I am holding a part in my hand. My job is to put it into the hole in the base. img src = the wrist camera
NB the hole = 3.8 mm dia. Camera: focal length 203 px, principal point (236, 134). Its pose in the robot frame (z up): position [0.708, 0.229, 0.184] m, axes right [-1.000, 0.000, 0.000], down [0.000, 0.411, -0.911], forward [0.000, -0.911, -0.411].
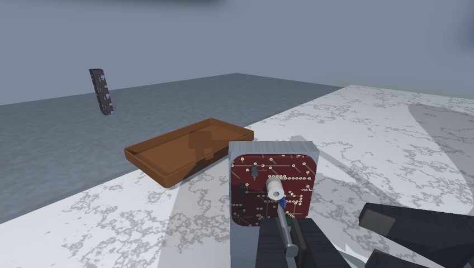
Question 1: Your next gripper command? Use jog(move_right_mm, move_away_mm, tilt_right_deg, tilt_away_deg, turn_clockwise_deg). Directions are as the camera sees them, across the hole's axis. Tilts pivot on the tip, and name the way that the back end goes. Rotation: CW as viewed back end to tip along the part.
jog(0.0, 0.0, 0, 0, 0)
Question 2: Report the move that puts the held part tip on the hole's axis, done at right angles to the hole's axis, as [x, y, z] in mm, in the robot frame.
[0.0, 0.0, 0.0]
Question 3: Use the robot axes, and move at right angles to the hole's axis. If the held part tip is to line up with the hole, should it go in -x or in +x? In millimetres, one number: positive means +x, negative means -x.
0.0
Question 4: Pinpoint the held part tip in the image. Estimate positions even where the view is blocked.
(278, 203)
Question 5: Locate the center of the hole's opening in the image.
(276, 194)
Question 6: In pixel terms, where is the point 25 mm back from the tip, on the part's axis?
(288, 243)
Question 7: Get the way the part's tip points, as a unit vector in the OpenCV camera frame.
[0.00, -0.41, 0.91]
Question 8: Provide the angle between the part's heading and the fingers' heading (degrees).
0°
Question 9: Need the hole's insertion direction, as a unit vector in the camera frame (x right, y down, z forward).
[0.00, -0.41, 0.91]
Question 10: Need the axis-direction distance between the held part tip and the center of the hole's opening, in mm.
8.1 mm
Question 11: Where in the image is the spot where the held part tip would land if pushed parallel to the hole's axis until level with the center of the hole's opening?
(276, 194)
